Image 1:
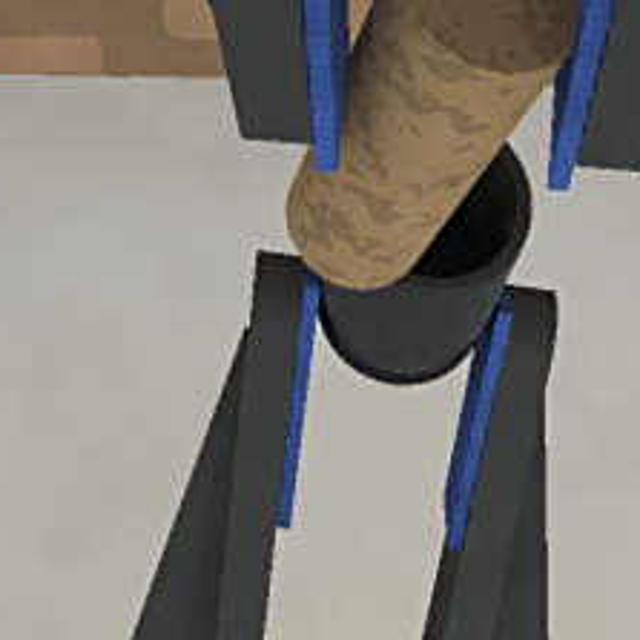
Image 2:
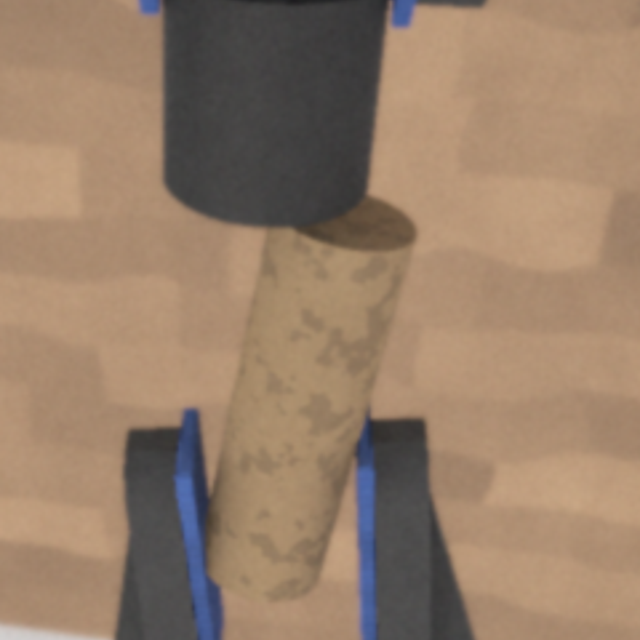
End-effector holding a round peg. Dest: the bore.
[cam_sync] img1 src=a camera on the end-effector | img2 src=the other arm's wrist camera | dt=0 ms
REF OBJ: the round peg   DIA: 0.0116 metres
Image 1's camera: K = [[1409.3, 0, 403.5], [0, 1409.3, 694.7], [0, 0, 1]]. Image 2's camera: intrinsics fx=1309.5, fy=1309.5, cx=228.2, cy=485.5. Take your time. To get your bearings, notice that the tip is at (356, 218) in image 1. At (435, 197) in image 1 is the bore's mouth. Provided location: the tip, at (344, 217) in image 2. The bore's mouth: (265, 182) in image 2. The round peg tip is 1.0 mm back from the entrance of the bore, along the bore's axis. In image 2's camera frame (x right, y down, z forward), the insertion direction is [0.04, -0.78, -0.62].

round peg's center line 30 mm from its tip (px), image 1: (470, 23)
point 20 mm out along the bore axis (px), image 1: (481, 58)
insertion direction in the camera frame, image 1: [-0.13, 0.13, 0.98]
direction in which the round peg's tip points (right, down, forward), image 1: [-0.26, 0.07, 0.96]
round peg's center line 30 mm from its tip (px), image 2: (271, 516)
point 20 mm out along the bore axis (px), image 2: (252, 390)
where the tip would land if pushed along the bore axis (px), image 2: (346, 205)
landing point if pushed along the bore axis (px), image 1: (355, 224)
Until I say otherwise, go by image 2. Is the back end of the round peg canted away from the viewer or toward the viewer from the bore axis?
toward
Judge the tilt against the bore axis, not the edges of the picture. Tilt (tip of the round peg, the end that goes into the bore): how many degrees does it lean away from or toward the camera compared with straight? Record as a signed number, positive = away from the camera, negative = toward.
3°
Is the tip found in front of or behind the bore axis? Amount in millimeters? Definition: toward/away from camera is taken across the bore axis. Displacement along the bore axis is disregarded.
in front, 3 mm
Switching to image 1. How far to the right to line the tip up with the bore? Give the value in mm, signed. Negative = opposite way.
6
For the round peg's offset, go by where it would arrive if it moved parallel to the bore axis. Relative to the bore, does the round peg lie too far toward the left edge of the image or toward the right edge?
It lies too far toward the left edge.
